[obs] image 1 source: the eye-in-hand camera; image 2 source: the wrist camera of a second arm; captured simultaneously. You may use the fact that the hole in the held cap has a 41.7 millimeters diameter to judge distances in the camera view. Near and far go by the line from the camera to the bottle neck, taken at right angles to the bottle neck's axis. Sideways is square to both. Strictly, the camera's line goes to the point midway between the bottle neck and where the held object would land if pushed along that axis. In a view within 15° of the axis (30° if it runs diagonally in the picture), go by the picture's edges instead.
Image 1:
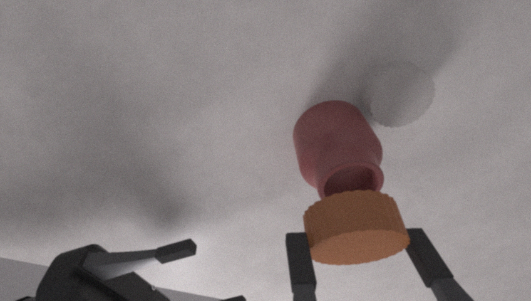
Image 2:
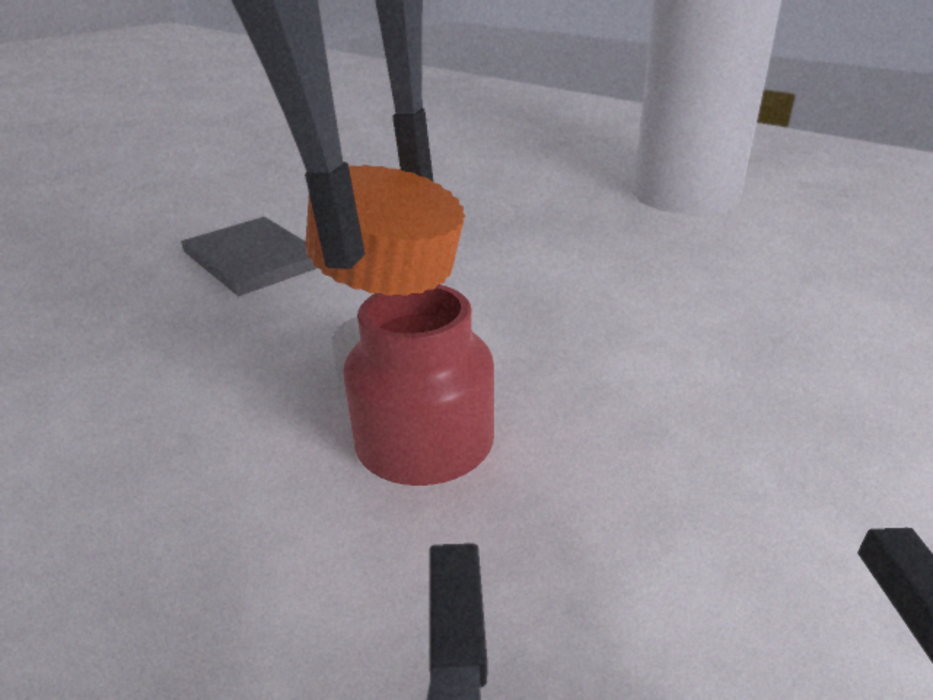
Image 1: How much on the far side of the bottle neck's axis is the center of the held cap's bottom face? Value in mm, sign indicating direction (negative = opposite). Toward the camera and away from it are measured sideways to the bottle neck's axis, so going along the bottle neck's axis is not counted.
-9.4

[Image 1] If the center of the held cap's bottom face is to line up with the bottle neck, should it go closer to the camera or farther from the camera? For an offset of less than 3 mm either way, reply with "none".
Farther

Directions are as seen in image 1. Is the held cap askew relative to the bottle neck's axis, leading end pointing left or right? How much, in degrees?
Right, 6.0°

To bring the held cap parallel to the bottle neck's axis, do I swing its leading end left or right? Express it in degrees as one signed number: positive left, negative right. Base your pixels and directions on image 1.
6.0

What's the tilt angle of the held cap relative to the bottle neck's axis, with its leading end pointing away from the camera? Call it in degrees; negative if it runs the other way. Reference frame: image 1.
-12.9

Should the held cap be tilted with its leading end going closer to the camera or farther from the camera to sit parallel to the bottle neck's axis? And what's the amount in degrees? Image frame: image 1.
Farther, 12.9°

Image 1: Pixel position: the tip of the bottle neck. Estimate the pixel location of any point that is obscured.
(350, 186)

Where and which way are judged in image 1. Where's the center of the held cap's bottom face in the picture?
(348, 213)

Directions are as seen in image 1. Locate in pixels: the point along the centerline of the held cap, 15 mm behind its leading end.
(355, 242)

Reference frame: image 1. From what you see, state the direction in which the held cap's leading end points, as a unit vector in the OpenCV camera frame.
[-0.04, -0.78, 0.63]

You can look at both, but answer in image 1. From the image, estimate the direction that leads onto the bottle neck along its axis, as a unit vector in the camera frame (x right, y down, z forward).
[-0.05, -0.60, 0.80]

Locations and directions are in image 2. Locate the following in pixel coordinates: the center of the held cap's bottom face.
(380, 252)

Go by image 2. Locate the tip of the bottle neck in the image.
(414, 308)

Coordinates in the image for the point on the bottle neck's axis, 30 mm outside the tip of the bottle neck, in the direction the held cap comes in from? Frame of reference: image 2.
(408, 228)

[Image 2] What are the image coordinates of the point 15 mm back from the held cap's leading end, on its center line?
(387, 210)

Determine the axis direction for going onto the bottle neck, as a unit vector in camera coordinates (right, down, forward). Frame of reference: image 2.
[0.02, 0.83, 0.56]

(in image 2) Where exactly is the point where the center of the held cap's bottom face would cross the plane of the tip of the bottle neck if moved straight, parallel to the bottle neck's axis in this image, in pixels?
(388, 320)

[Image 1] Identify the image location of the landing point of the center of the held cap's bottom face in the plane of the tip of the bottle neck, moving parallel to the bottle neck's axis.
(336, 180)

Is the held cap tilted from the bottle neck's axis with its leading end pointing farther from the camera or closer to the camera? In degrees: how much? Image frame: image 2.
Farther, 6.2°

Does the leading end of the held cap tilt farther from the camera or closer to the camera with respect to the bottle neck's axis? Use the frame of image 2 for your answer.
Farther
